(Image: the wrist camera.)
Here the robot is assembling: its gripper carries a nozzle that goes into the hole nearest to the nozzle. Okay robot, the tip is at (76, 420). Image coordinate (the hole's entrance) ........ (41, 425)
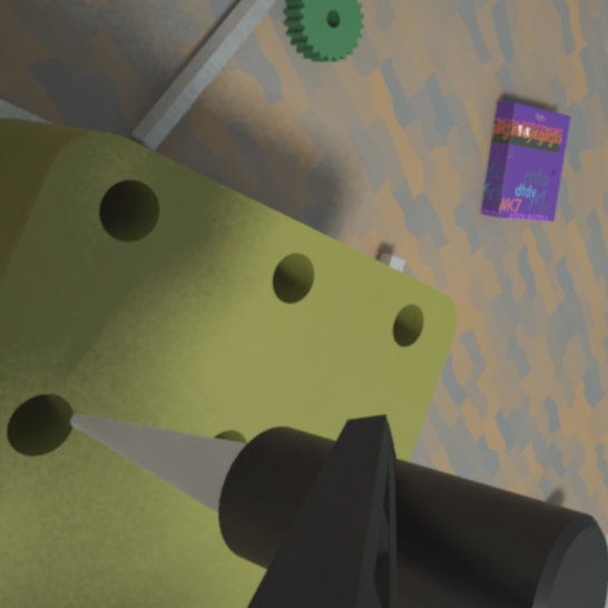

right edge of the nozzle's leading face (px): (82, 417)
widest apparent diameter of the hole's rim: 72 px
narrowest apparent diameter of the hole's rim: 57 px
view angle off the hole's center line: 29 degrees
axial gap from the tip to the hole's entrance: 11 mm
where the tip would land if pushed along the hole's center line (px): (52, 399)

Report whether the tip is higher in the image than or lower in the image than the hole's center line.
higher

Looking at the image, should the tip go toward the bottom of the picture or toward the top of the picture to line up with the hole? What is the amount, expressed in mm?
4 mm down

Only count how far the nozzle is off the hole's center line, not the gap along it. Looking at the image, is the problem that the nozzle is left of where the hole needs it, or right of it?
It's right of it.

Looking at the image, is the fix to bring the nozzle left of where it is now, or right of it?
The fix is to bring it left.

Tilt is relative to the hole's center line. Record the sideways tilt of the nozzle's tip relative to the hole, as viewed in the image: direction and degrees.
Left, 9°

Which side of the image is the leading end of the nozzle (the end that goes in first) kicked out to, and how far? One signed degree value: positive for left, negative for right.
9°

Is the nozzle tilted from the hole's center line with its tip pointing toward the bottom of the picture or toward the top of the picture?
down
